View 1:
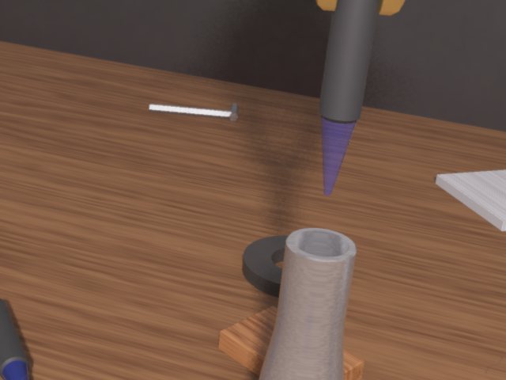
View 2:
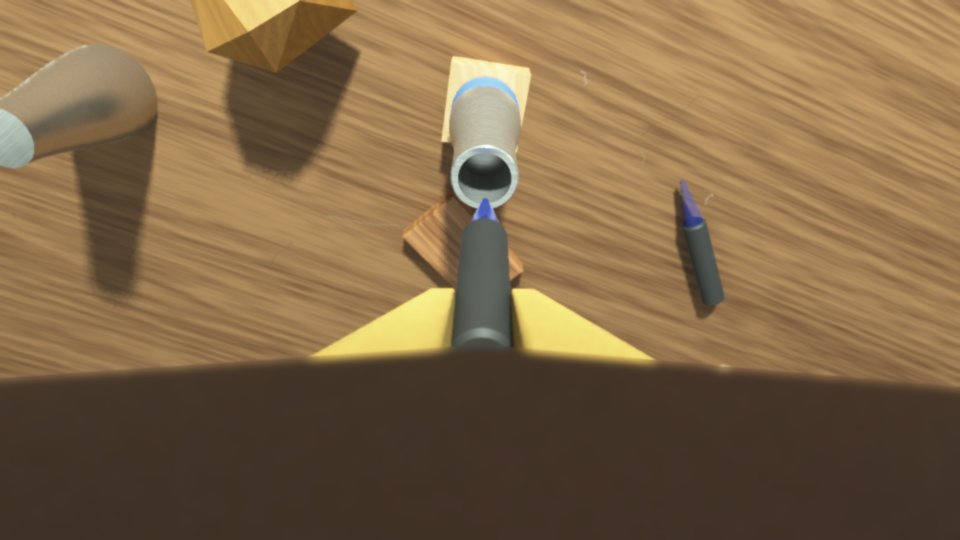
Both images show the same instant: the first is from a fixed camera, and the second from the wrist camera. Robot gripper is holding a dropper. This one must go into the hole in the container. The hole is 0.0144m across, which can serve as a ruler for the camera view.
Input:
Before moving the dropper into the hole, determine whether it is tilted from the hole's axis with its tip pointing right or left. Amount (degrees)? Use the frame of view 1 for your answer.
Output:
0 deg
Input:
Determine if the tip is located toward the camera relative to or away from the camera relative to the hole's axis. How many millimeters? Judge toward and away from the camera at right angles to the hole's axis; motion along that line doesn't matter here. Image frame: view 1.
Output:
away, 1 mm
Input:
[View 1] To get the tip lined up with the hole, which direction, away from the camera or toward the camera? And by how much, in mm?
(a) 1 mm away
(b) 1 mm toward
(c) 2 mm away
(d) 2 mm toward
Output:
b
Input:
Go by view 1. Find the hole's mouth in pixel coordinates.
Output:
[321, 243]
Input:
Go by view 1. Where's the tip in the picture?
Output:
[327, 194]
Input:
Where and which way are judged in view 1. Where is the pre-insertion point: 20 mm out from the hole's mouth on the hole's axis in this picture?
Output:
[331, 171]
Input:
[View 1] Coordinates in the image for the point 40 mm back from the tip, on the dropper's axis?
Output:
[351, 35]
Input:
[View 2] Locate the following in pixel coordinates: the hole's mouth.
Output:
[484, 178]
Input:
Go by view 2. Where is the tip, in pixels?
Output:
[485, 201]
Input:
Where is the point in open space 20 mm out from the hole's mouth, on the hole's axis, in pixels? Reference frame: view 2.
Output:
[484, 209]
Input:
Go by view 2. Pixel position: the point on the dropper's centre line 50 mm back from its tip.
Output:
[482, 313]
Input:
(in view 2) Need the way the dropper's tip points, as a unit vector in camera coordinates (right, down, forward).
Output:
[0.02, -0.49, 0.87]
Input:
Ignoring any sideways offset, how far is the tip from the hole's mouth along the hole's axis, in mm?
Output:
14 mm
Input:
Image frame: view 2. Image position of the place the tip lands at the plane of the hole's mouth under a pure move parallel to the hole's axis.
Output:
[485, 181]
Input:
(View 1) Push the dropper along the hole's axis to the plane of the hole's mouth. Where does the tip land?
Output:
[320, 242]
